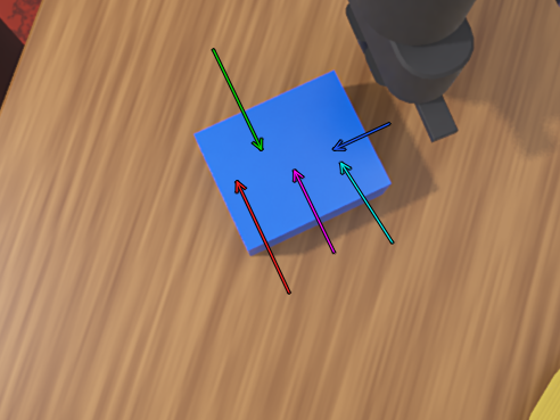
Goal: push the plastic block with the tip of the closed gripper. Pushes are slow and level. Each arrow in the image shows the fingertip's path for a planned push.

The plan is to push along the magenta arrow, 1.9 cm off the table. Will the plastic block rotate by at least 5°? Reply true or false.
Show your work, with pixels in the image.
The push goes from (334, 252) to (294, 170).
In the image, it goes mostly up.
The center of mass is at (291, 165).
The push's line passes through the center of mass.
Pushing up, through the center of mass, slides it with almost no turn.
Answer: false
